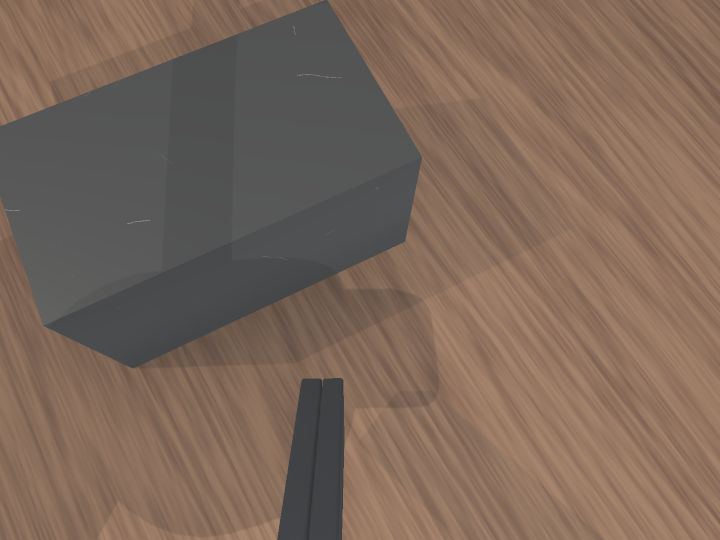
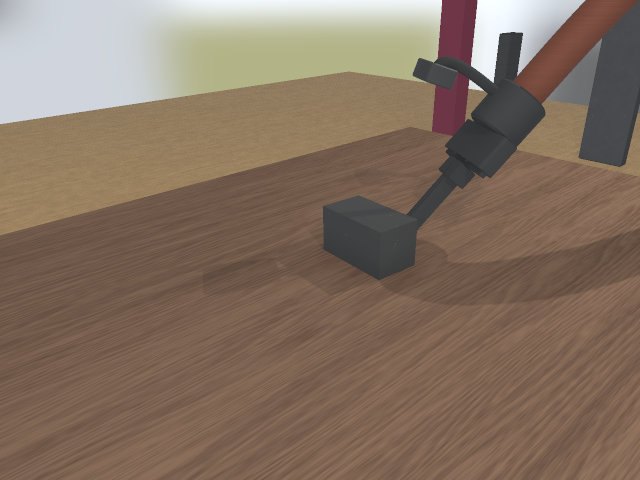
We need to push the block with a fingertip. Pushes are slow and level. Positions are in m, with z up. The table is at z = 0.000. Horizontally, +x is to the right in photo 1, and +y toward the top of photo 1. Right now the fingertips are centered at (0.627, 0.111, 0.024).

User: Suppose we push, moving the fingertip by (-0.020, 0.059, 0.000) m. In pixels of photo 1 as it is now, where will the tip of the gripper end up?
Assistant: (266, 225)

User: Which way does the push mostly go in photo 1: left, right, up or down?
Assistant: up

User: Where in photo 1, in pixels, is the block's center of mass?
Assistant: (223, 195)

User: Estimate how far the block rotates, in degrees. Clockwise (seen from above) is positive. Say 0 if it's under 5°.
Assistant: -12
